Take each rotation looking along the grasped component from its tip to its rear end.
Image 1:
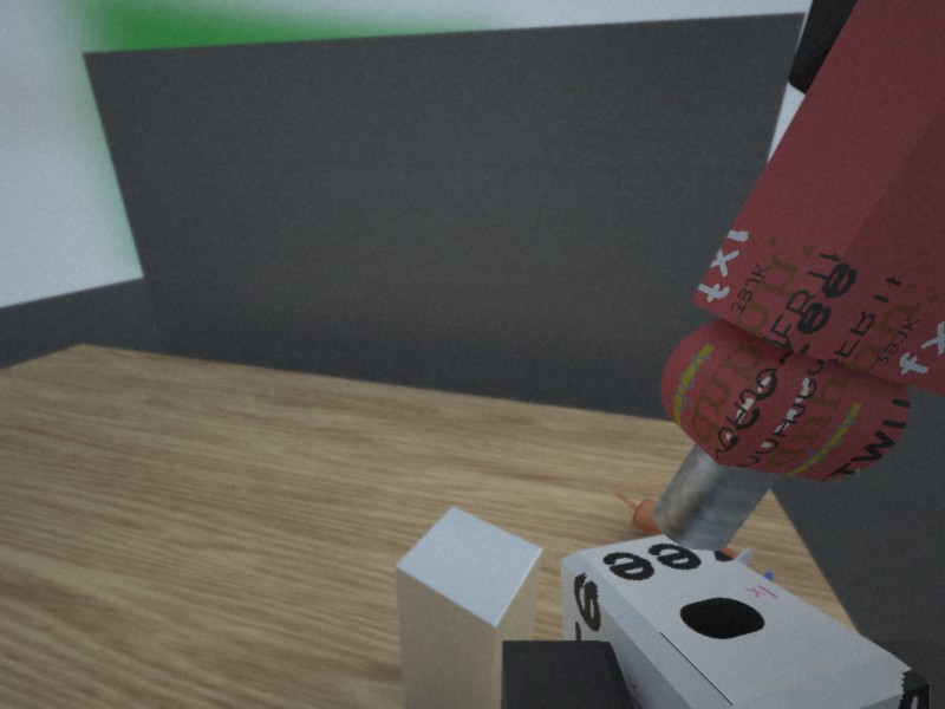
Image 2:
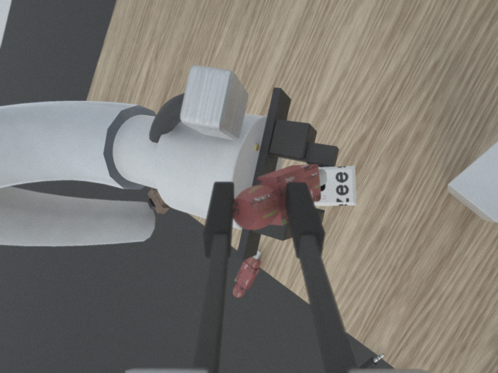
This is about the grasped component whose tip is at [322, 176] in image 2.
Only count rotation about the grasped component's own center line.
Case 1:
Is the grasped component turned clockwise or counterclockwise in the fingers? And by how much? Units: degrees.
clockwise, 10°
